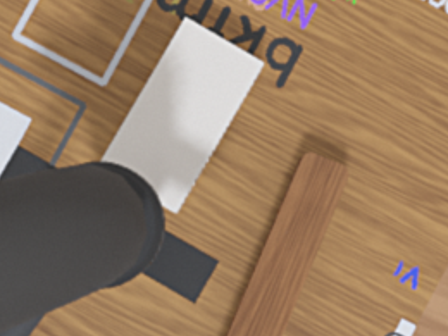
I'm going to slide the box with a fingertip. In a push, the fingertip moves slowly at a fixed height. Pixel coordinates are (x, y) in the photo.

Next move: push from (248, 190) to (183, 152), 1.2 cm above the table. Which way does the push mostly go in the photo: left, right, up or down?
left

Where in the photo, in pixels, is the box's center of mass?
(181, 117)

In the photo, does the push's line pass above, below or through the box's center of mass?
Below it

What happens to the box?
It slides, and turns clockwise by about 25° (seen from above).
